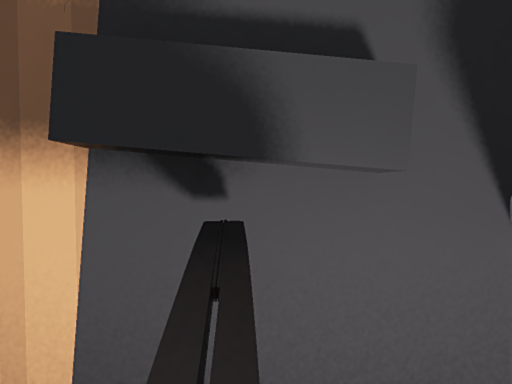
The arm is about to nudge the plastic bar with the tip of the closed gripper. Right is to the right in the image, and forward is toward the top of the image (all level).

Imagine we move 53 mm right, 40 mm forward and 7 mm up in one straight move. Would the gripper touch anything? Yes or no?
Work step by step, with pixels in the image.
Path of the gripper's tip: (224, 226) to (368, 121)
Height above the table: 14 mm to 21 mm
After 37 mm, a finger hits the plastic bar at (324, 163).
Answer: Yes
